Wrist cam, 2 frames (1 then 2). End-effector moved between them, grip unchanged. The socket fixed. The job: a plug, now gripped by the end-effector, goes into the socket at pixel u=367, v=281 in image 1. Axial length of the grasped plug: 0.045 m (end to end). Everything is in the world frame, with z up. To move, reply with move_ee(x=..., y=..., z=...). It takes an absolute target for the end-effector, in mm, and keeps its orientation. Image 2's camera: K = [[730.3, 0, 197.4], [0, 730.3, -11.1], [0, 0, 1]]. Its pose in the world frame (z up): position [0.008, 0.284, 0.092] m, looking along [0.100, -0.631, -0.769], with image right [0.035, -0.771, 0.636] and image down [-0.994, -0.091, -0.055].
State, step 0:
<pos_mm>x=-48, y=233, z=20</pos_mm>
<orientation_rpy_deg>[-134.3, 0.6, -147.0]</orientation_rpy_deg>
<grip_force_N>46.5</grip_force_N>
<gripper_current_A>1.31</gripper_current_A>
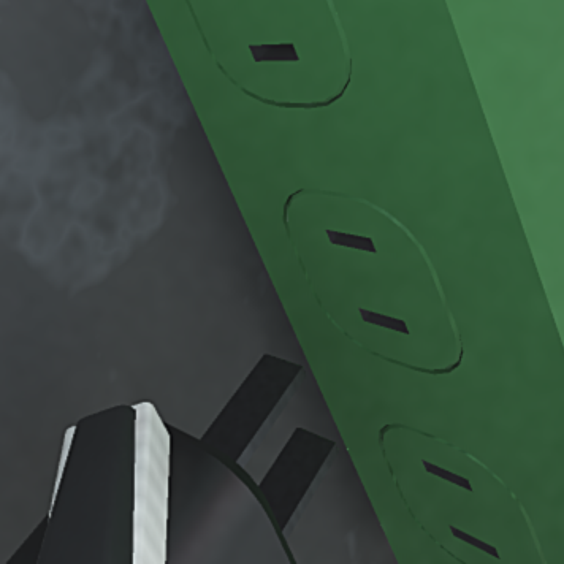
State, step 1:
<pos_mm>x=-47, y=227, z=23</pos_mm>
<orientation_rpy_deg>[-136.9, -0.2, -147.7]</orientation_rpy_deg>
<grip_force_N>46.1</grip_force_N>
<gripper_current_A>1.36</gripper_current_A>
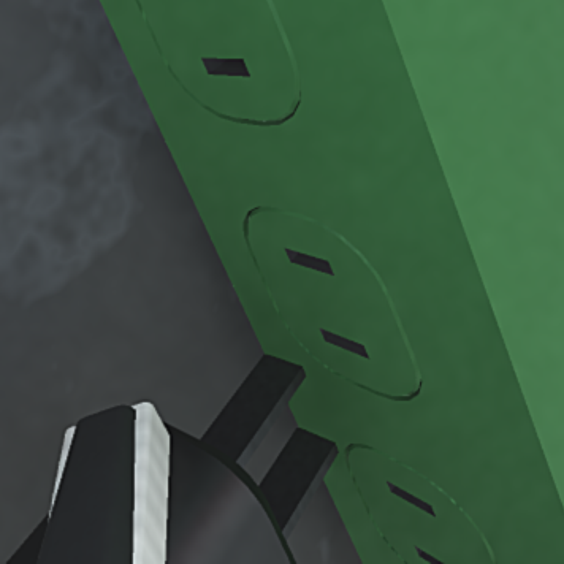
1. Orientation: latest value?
[-136.9, -0.2, -147.7]

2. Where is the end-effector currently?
x=-47, y=227, z=23

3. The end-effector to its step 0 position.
move_ee(x=-48, y=233, z=20)

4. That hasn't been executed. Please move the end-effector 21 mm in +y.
move_ee(x=-47, y=248, z=23)
